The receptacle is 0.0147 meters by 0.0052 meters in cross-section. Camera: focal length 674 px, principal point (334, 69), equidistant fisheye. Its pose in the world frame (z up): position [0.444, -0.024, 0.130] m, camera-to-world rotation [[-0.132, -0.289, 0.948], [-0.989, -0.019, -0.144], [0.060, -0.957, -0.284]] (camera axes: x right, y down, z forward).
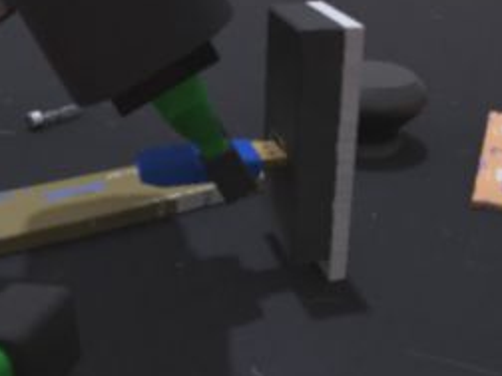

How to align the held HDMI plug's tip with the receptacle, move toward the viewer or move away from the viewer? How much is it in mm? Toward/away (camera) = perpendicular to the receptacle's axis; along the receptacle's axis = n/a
Hard to tell from this view: somewhere between 2.0 mm toward and 9.0 mm away. I'd look again from closer, or from another side.
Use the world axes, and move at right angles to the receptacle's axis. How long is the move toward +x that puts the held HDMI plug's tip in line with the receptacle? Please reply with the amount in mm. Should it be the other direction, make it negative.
6.7
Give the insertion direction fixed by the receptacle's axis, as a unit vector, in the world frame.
[0.22, -0.97, 0.00]
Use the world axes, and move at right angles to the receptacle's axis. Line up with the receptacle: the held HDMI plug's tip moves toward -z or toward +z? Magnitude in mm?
+z, 1.1 mm
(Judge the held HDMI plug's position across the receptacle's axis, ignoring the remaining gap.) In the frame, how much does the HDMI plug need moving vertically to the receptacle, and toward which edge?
3.8 mm, toward the top edge
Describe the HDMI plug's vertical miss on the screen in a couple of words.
Too far down
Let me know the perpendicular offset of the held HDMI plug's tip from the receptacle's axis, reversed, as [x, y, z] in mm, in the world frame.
[6.7, 1.5, 1.1]
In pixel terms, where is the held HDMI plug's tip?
(281, 155)
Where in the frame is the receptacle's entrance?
(276, 143)
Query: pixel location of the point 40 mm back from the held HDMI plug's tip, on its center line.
(157, 166)
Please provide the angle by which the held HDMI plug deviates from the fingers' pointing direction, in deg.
61 deg
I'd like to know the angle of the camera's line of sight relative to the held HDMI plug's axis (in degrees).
73 deg
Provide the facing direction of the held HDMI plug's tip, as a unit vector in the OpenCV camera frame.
[0.92, -0.06, 0.38]
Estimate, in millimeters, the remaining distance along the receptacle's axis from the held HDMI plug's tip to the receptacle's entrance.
0.4 mm
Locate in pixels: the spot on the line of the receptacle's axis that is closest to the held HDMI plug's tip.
(275, 144)
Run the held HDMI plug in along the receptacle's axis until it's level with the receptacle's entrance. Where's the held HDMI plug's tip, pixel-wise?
(282, 155)
